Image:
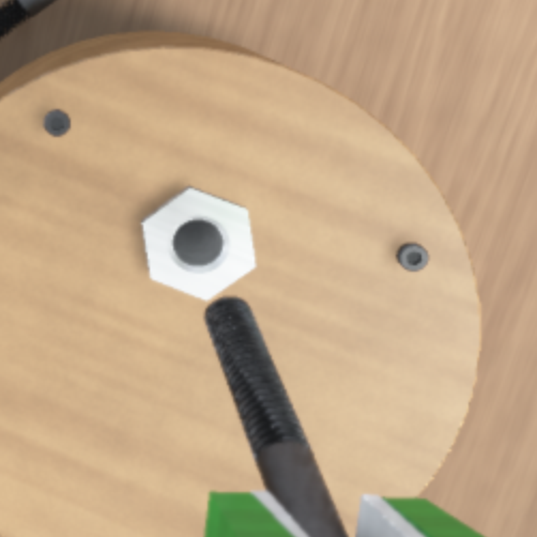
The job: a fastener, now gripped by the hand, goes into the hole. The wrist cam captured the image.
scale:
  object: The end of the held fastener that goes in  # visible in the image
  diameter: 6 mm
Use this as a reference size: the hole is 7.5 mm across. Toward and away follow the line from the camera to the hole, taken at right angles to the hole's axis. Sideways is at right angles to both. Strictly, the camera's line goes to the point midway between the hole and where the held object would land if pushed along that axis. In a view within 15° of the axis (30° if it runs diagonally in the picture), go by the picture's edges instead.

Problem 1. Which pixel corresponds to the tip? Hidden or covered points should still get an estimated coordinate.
(226, 312)

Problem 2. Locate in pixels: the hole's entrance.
(198, 244)

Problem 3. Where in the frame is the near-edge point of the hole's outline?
(188, 222)

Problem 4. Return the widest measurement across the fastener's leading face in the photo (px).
47 px

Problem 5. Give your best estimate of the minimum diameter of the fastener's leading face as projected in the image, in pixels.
34 px

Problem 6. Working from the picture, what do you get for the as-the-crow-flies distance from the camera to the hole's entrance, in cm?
15.6 cm

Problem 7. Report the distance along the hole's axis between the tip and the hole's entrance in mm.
26.7 mm

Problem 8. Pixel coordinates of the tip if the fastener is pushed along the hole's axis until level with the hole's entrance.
(197, 251)

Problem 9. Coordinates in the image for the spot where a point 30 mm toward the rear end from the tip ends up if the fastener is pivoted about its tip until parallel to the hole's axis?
(279, 423)

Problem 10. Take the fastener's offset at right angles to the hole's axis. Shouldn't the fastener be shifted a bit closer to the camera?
Yes

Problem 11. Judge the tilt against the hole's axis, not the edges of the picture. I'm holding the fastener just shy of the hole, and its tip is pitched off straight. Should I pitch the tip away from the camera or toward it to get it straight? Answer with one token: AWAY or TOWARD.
AWAY
